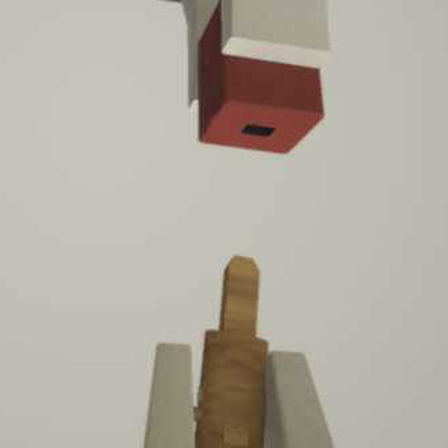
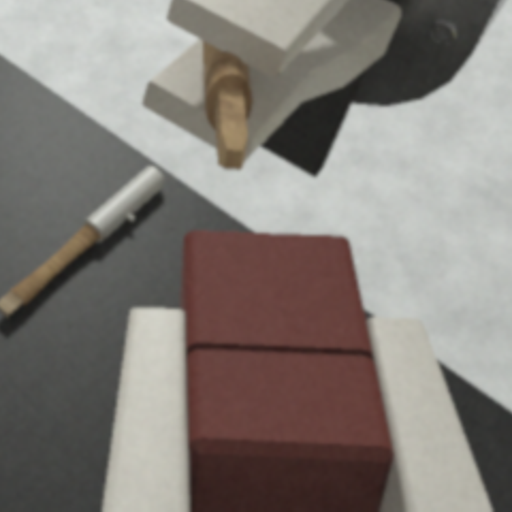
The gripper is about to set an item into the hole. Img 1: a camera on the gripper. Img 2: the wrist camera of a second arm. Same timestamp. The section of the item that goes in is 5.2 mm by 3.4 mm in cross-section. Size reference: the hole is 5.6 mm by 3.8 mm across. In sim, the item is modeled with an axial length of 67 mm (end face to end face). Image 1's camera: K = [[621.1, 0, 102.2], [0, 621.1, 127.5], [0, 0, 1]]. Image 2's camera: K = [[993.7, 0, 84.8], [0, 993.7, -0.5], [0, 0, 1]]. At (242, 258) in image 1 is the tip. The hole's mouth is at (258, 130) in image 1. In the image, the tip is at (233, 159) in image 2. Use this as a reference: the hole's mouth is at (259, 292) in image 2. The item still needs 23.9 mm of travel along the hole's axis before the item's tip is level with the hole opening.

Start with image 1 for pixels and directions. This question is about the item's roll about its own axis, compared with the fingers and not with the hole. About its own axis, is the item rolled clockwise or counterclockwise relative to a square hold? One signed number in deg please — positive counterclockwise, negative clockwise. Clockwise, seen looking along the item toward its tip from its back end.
-9
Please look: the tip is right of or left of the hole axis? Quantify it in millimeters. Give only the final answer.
3.4 mm left
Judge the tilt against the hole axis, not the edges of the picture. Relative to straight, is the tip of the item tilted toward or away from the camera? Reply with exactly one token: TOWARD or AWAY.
AWAY
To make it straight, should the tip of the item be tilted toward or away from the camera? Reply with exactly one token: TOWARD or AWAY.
TOWARD
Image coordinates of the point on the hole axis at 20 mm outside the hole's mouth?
(262, 236)
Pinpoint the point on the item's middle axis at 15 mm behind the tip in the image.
(235, 351)
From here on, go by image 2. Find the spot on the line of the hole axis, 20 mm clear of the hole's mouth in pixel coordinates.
(246, 162)
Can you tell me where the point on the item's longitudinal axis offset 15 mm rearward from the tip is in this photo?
(228, 96)
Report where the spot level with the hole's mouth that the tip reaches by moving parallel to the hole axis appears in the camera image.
(246, 311)
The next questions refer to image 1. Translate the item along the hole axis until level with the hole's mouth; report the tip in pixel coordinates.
(238, 131)
